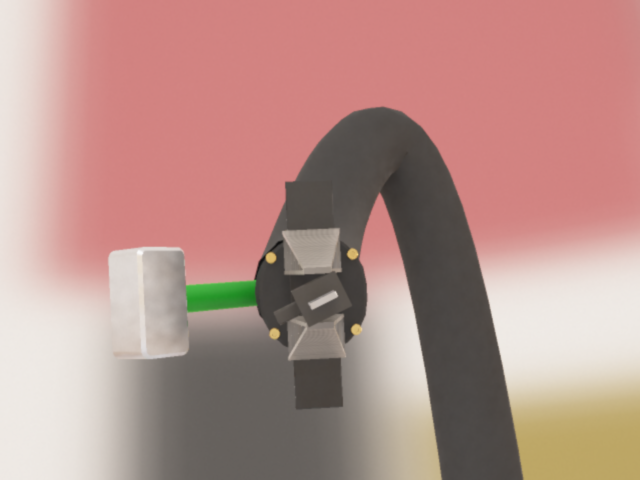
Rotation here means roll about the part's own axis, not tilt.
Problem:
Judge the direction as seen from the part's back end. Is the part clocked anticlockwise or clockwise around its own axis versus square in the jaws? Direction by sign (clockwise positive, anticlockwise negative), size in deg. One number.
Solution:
24
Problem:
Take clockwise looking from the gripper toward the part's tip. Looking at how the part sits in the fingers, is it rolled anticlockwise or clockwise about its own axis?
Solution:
clockwise
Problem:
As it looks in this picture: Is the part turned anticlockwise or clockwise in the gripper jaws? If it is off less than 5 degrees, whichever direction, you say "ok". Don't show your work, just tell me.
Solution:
anticlockwise
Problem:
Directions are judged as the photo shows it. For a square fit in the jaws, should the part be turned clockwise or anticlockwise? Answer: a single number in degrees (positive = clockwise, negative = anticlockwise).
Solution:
24
